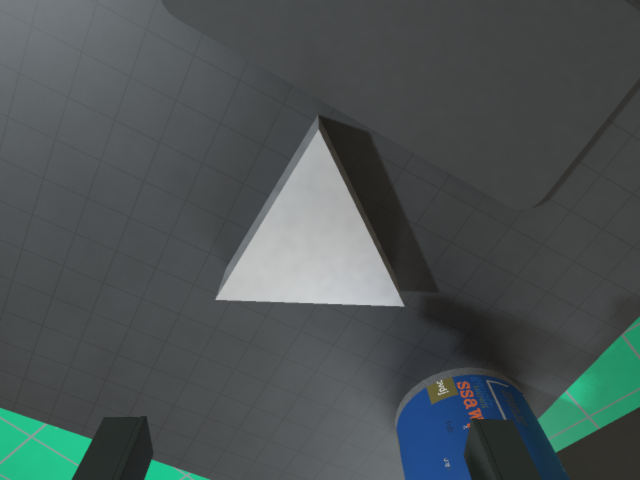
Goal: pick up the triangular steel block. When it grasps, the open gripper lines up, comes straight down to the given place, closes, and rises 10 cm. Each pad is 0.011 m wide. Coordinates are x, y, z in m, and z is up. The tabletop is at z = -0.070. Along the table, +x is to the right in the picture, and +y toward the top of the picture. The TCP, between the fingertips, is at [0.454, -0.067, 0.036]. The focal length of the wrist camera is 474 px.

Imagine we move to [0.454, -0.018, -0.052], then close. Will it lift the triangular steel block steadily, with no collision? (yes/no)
no

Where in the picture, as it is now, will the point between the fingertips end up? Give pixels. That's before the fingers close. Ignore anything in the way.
[313, 109]

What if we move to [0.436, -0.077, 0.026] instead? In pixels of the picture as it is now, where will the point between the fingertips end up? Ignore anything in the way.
[234, 430]

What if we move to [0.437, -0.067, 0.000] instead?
[248, 328]

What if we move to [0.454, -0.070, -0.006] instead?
[311, 322]

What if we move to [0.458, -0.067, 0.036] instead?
[331, 435]

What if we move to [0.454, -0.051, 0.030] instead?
[309, 351]
